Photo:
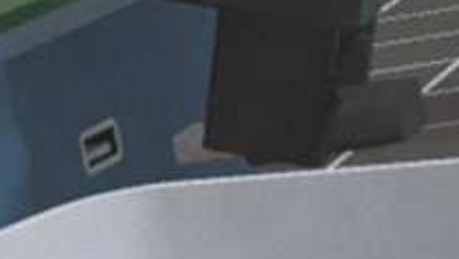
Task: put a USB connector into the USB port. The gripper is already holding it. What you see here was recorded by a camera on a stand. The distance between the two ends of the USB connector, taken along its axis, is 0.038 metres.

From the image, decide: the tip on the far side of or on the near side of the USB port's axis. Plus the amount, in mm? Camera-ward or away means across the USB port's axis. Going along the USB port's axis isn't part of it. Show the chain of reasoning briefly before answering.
Tip at (184, 144), USB port at (101, 146)
Gap along the axis ≈ 16.5 mm
Pushed straight in, it lands at (91, 157)
Its miss has a component of 11.3 px to the near side
Scale that way ≈ 2.7 px/mm
Offset = 11.3 / 2.7 = 4.2 mm
Final answer: 4.2 mm to the near side
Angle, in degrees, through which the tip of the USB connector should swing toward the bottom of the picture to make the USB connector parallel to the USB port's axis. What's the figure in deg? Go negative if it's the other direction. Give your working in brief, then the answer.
Tip at (184, 144)
30 mm back along its center line: (364, 116)
If it were straight, that would be at (358, 120)
The difference has a component of 3.9 px toward the top of the picture
At about 6.41 px/mm, that's 3.9 / 6.41 = 0.6 mm
Its back end leans asin(0.6 / 30) = 1° that way, so its tip points toward the bottom of the picture
Final answer: -1
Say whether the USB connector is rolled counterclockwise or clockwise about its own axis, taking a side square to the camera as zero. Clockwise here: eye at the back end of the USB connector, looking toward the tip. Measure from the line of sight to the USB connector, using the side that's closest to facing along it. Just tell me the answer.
counterclockwise
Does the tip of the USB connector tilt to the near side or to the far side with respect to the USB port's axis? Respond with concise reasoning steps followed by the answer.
Tip at (184, 144)
30 mm back along its center line: (364, 116)
If it were straight, that would be at (358, 120)
The difference has a component of 7.8 px to the far side
At about 2.38 px/mm, that's 7.8 / 2.38 = 3.3 mm
Its back end leans asin(3.3 / 30) = 6° that way, so its tip points to the near side
Final answer: near side
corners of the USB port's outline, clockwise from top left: (82, 140), (113, 124), (119, 152), (88, 168)
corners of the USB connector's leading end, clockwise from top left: (170, 138), (192, 123), (197, 151), (176, 166)
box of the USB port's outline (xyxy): [82, 124, 119, 168]
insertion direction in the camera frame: [-0.91, 0.12, 0.39]
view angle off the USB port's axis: 64°
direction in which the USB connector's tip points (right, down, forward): [-0.95, 0.15, 0.28]
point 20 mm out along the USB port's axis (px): (213, 130)
